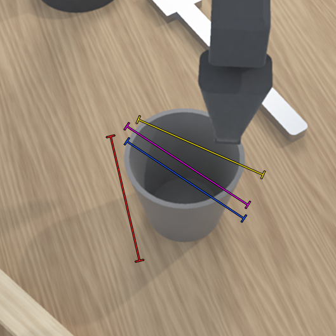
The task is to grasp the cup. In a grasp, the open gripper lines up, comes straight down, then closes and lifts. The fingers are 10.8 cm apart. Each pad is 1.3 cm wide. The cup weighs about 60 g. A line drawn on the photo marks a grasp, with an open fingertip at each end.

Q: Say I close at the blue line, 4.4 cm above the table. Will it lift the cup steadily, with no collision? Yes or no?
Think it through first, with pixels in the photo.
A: Open fingertips: [126, 141] and [243, 218]
Way in: clear.
The fingers overlap it by 3.0 cm from their tips.
Width at the pads: 7.9 cm
Once gripped, the pads press on it head-on.
Weight: about 60 g
Center of mass: [184, 186], 0.2 cm horizontally from the middle of where it's gripped
The pads can hold that.
Answer: Yes
